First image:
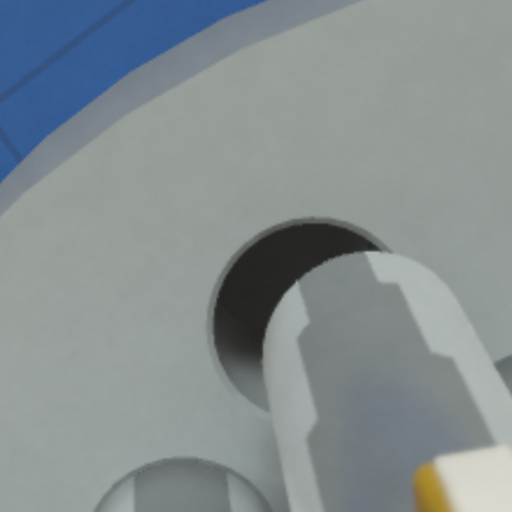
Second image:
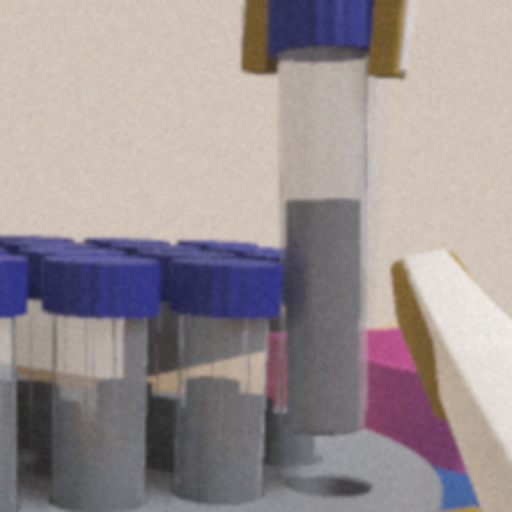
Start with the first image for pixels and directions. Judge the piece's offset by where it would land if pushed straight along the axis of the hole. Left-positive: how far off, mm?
-4.9 mm
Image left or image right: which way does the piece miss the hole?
Image right
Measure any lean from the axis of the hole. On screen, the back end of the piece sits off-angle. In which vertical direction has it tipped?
Down
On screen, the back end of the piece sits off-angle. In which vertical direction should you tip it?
Up
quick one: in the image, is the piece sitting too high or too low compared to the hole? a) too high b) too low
a
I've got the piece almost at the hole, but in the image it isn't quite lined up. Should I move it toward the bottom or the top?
bottom
